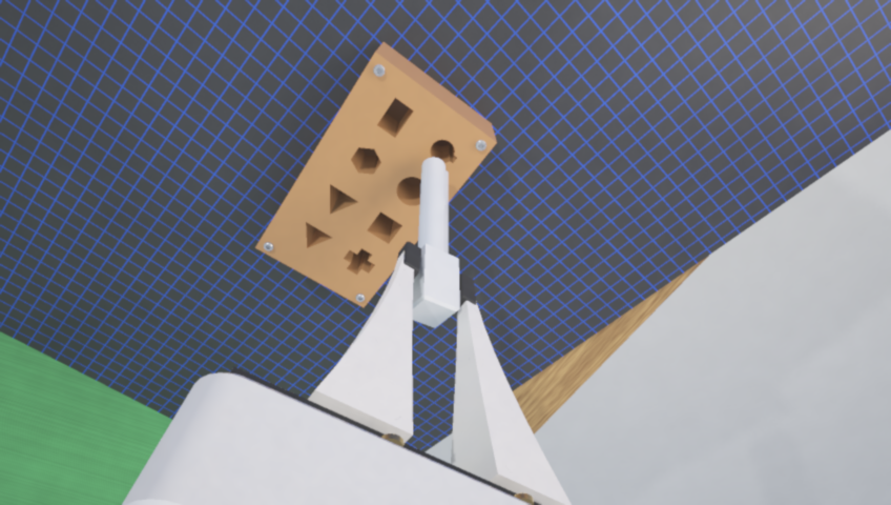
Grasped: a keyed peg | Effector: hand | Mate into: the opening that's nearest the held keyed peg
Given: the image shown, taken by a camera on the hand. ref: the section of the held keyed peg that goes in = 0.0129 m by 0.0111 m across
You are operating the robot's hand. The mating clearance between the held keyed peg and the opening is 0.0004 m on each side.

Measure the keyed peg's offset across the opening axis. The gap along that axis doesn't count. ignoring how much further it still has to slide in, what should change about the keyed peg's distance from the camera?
make it closer
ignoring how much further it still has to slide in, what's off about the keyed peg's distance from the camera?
it's too far
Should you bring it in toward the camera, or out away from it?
In toward the camera
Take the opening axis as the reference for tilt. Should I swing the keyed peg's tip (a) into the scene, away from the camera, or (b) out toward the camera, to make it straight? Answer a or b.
a
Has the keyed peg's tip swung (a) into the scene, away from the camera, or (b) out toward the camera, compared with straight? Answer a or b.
b
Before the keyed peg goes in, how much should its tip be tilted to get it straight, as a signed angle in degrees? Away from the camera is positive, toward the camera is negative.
+19°
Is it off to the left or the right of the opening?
left
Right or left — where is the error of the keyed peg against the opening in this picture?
Left
